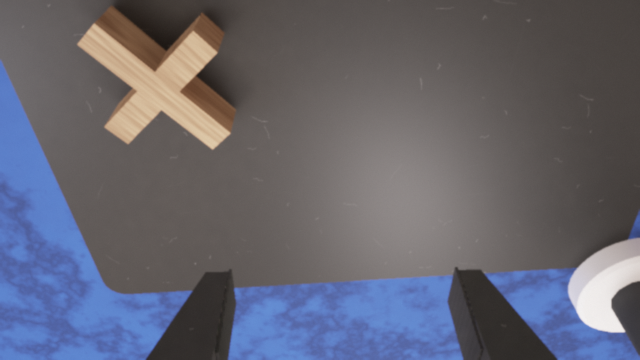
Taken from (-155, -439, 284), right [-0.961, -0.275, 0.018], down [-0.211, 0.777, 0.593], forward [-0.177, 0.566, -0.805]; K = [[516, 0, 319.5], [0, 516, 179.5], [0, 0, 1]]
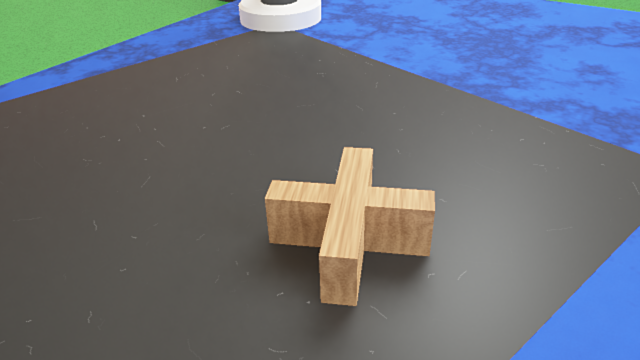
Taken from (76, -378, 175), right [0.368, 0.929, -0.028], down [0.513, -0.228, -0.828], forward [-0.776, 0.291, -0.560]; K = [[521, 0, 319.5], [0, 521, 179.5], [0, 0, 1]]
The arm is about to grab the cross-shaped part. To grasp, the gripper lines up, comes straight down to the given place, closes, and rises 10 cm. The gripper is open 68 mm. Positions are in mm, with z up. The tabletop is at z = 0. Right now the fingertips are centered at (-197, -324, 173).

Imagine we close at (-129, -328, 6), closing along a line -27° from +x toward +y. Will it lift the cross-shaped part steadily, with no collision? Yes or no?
Yes
